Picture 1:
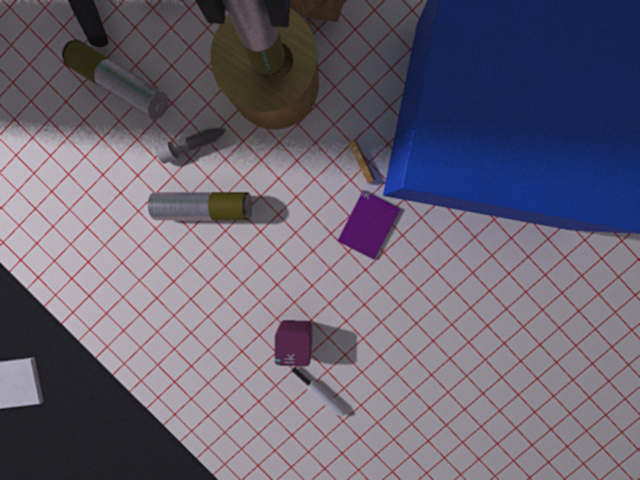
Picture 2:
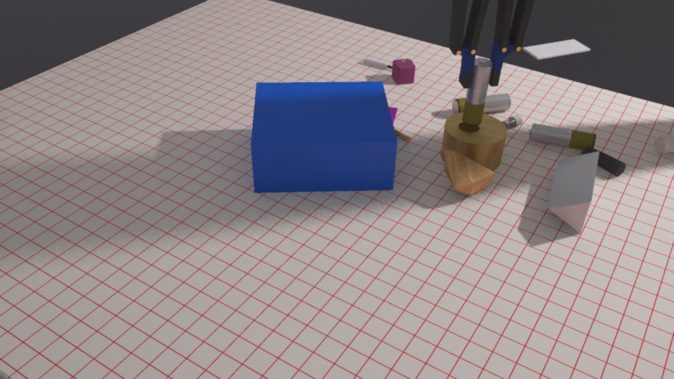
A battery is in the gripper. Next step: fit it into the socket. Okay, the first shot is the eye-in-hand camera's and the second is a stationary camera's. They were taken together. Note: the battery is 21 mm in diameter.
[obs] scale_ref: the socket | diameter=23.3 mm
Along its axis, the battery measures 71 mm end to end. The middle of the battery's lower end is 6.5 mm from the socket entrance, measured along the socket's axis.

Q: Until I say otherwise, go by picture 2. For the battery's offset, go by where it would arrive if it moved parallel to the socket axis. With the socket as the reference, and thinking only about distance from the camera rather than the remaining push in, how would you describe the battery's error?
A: Further from the camera than the target

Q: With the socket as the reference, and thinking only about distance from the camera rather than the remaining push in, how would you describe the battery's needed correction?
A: Closer to the camera

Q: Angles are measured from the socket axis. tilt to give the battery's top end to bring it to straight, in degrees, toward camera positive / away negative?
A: -2°
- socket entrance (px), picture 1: (274, 60)
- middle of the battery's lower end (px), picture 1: (267, 58)
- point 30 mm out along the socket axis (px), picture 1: (264, 31)
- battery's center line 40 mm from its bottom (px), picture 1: (251, 11)
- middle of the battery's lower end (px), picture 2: (471, 120)
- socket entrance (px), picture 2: (468, 127)
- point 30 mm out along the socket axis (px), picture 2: (473, 102)
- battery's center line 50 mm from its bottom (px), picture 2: (479, 79)
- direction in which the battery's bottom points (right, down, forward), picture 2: [-0.02, 0.77, 0.63]
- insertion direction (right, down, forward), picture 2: [-0.02, 0.80, 0.60]
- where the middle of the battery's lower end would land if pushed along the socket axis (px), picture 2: (470, 125)
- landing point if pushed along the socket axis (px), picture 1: (269, 64)

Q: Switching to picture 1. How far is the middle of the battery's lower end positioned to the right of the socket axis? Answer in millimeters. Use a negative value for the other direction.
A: -3.8

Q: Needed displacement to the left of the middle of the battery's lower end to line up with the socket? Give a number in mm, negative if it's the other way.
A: -3.8
